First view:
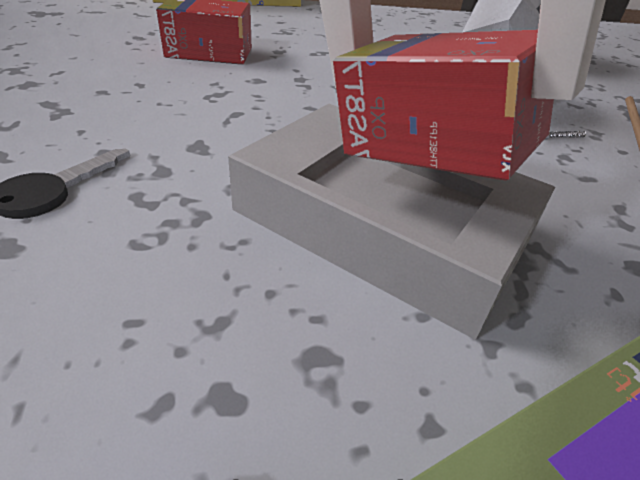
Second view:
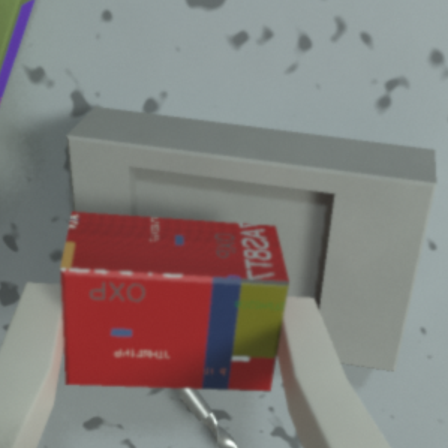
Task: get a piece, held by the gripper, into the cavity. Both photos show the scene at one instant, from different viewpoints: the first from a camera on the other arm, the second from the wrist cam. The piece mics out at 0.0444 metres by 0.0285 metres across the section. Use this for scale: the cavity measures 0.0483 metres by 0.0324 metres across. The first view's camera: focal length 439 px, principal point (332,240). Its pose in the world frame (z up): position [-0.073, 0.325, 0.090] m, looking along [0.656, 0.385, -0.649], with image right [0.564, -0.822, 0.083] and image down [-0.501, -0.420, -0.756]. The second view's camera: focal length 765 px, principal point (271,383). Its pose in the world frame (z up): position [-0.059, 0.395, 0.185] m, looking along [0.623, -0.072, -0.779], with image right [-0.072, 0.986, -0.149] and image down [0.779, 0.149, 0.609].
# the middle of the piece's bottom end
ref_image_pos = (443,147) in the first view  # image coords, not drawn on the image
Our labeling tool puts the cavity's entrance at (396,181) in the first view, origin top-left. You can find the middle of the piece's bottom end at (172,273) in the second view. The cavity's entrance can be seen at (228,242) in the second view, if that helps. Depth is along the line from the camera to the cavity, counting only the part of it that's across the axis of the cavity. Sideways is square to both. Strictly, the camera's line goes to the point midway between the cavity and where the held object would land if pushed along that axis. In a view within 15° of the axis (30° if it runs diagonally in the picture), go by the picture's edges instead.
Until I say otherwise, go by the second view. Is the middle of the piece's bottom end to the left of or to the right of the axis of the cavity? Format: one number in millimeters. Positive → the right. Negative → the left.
-8.9
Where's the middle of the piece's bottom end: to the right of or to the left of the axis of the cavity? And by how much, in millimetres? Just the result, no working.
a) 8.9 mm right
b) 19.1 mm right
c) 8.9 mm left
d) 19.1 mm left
c
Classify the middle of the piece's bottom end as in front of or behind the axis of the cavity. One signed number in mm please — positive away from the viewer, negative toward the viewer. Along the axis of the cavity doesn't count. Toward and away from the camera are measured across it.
+5.4
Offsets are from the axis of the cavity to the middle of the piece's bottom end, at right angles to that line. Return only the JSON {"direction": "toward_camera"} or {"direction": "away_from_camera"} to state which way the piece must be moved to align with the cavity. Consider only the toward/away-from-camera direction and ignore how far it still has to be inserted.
{"direction": "toward_camera"}
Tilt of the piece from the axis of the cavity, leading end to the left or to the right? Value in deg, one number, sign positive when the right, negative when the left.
-13.9
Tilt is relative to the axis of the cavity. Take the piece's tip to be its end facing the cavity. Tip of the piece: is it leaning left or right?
Left.
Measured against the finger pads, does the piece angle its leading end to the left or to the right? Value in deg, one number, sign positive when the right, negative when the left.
0.0
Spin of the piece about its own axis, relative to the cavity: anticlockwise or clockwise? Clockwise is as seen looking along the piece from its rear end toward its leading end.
clockwise
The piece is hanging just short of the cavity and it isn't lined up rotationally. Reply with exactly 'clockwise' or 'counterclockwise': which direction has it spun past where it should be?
clockwise
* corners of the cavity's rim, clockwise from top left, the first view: (296,173), (356,135), (493,189), (451,244)
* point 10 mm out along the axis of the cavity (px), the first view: (402,151)
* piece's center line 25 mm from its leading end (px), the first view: (443,46)
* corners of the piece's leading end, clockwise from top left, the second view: (76,213), (271,226), (256,325), (79,316)
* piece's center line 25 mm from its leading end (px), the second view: (173,335)
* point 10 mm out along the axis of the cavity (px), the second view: (220,262)
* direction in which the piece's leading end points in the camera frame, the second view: [-0.11, -0.63, 0.77]
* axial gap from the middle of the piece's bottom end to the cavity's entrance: 14.4 mm
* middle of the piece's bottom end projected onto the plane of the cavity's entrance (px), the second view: (187,244)
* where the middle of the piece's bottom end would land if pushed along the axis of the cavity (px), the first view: (430,191)
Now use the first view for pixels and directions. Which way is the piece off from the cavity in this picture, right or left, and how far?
Right, 10.3 mm
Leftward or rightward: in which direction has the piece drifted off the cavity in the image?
Rightward
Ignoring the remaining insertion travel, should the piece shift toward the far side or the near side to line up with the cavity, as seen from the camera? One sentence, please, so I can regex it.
It should shift toward the far side.
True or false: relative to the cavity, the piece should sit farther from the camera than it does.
True
